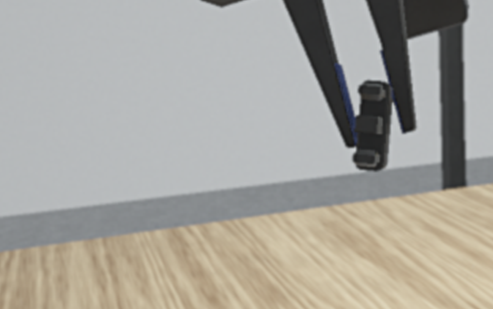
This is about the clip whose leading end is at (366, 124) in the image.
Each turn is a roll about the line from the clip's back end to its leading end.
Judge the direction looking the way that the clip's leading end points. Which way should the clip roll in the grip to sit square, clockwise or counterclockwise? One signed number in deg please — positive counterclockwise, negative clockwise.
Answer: -20

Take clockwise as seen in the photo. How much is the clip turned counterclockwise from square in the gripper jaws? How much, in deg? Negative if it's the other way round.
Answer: -20
